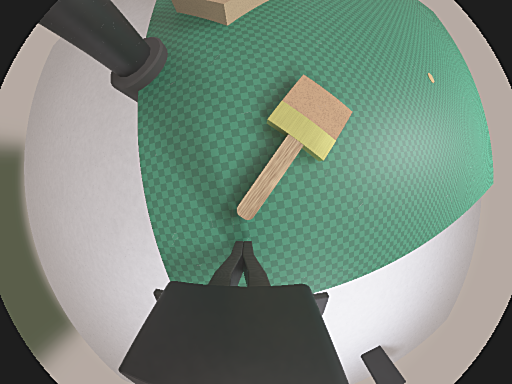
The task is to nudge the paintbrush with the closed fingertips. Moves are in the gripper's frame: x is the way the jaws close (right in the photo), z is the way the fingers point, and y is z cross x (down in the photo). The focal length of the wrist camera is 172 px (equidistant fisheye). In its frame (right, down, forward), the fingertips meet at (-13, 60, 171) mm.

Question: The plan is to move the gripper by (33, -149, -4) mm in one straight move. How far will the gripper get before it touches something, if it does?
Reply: About 25 mm
